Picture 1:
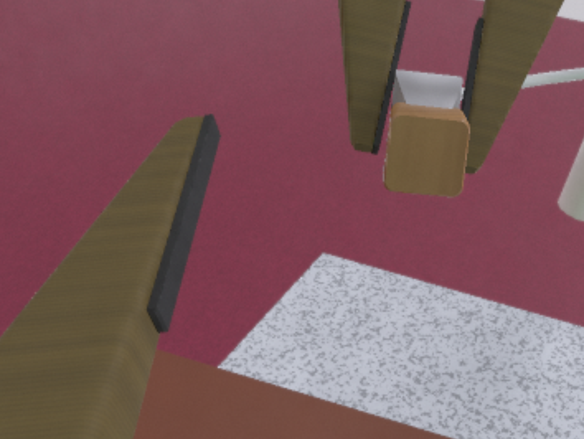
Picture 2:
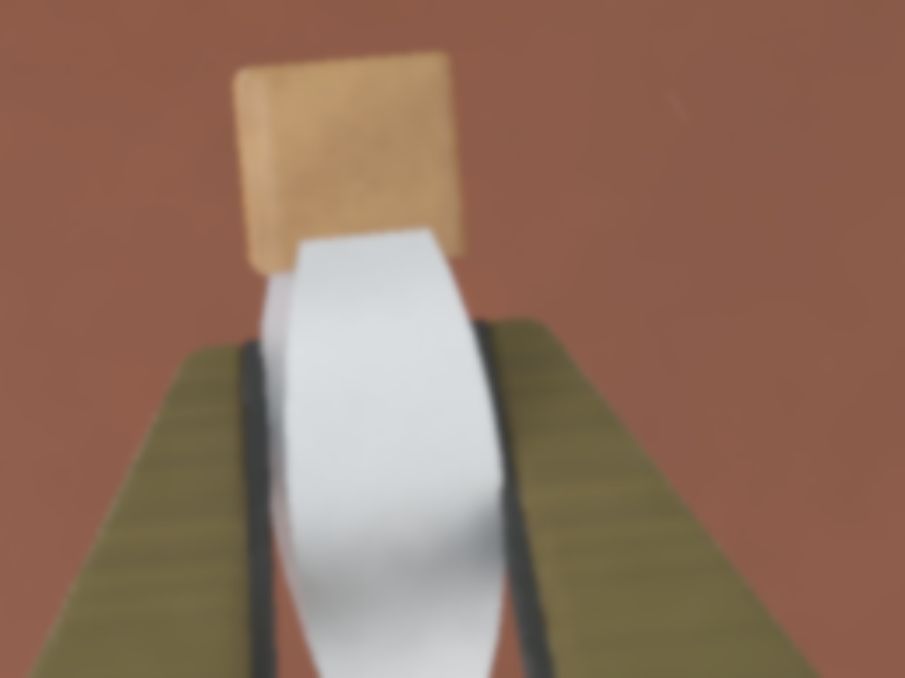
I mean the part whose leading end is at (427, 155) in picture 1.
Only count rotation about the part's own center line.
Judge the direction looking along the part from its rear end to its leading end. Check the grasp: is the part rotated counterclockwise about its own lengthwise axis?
No
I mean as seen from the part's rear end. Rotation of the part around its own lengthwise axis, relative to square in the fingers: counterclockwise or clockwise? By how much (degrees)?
Clockwise, 6 degrees
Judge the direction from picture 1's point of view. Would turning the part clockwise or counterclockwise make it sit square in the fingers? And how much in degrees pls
Clockwise, 6 degrees
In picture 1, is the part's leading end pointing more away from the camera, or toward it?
Toward
